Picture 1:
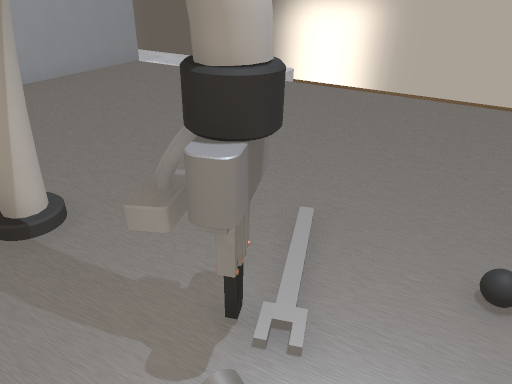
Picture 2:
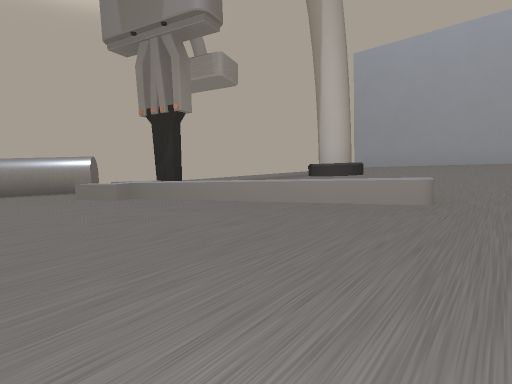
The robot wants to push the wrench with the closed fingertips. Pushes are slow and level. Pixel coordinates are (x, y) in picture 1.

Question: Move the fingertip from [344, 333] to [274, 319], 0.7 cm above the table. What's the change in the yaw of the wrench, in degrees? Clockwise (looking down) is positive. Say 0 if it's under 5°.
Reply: 14
